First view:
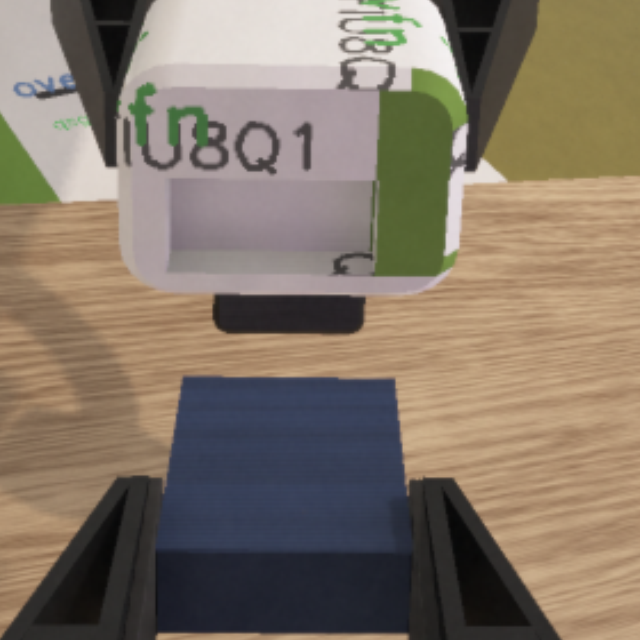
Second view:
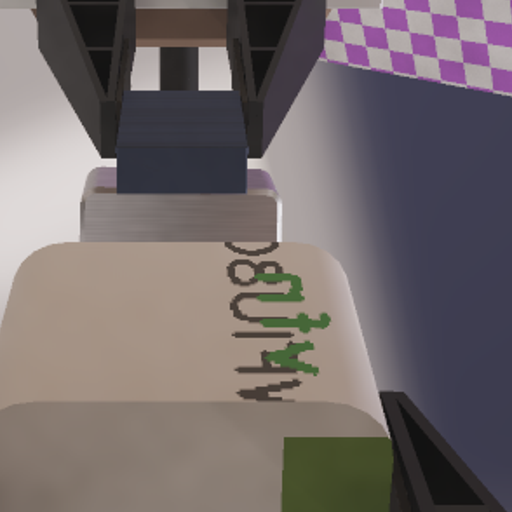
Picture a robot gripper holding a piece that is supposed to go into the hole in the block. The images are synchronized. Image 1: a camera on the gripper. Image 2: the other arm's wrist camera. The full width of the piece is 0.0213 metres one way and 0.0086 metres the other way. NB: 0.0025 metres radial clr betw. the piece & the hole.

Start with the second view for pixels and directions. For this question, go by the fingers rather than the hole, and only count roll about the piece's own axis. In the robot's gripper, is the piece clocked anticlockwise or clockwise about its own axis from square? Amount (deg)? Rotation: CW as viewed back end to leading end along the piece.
0°
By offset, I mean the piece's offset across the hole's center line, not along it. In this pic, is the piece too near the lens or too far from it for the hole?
Too near
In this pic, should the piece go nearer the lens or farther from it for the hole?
Farther
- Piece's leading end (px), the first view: (288, 412)
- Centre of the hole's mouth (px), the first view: (271, 227)
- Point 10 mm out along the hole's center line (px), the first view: (268, 279)
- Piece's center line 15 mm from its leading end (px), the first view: (285, 535)
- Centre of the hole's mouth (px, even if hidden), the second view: (162, 305)
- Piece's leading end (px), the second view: (182, 171)
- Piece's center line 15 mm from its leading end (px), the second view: (181, 126)
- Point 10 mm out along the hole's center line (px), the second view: (164, 255)
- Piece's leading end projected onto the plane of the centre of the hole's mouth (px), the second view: (182, 290)
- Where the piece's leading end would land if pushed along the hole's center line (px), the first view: (291, 244)
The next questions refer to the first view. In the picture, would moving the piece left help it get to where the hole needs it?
Yes
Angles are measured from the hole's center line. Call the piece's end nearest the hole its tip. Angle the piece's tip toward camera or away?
toward
